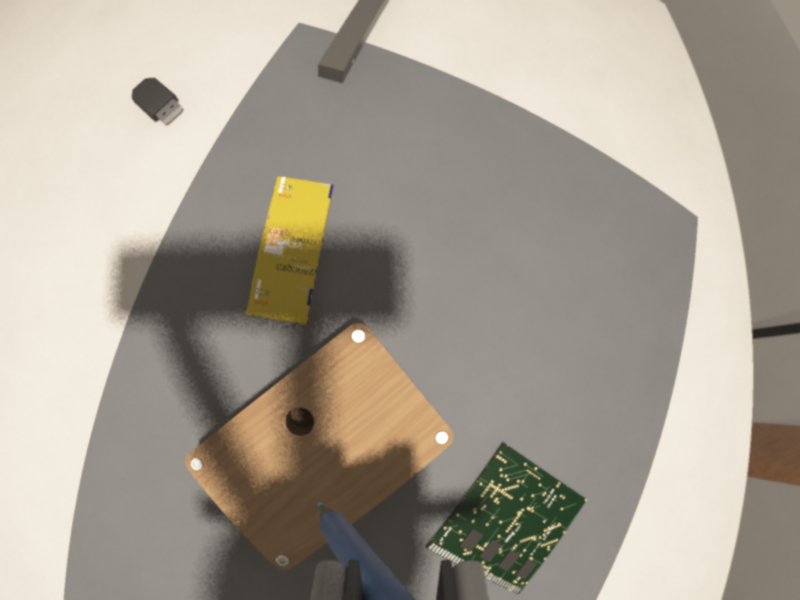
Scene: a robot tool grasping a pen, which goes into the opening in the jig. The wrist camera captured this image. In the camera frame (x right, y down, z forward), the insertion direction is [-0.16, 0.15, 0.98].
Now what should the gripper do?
Swing the pen's tail end 14° to the left, pivoting on its leading end. Shift the pen 8.0 mm to the left and 28.7 mm toward the top of the picture. Then guide it straight in.

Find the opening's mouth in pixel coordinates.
(299, 421)

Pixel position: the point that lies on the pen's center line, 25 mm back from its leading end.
(335, 527)

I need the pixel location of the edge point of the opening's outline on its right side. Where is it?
(314, 421)

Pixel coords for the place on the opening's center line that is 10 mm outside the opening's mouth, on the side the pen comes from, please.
(297, 425)

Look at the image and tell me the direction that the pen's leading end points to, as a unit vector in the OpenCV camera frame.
[-0.39, 0.14, 0.91]

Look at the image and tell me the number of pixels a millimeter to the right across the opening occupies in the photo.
2.4

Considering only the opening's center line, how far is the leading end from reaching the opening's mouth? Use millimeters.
Hard to tell when looking along the axis: roughly 15 to 33 mm. A look from the side would settle it.

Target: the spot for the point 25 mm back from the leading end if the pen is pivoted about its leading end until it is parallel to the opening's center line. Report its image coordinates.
(316, 528)
